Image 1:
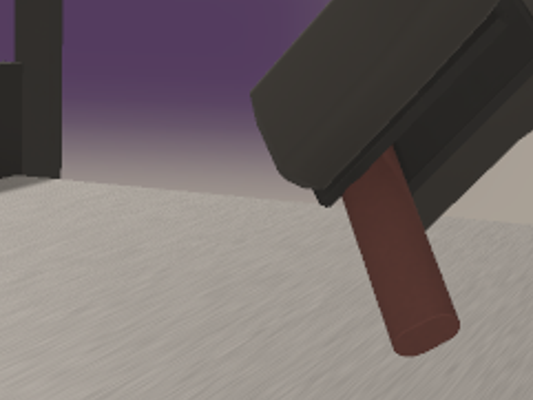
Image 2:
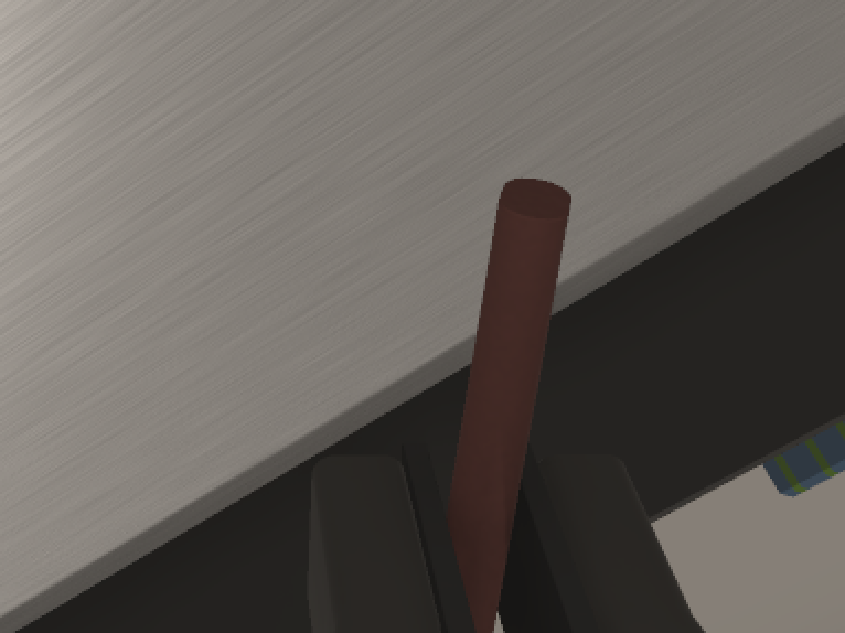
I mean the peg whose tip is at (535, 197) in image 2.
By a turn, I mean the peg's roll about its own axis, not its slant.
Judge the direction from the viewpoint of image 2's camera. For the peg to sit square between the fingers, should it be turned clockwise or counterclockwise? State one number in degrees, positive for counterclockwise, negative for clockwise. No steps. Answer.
20
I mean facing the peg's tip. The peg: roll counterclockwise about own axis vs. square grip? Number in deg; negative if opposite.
-20
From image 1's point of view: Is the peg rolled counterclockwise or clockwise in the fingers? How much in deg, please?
20° clockwise
